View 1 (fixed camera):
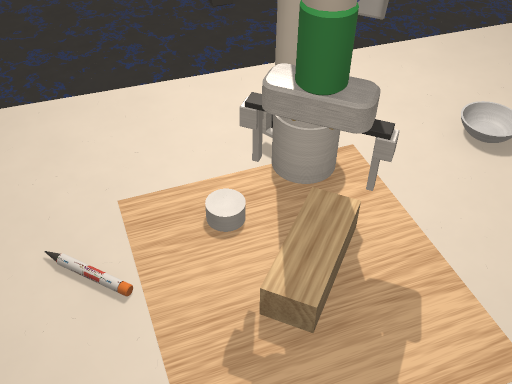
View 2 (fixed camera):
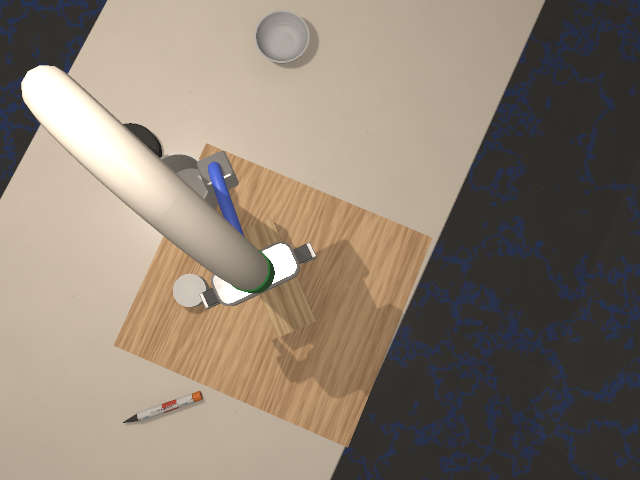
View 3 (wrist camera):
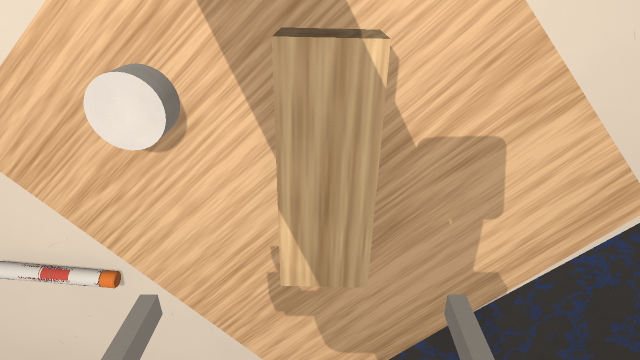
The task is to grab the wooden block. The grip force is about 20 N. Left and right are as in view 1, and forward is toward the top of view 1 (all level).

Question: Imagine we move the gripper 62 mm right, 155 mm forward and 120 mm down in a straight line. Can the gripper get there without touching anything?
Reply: No
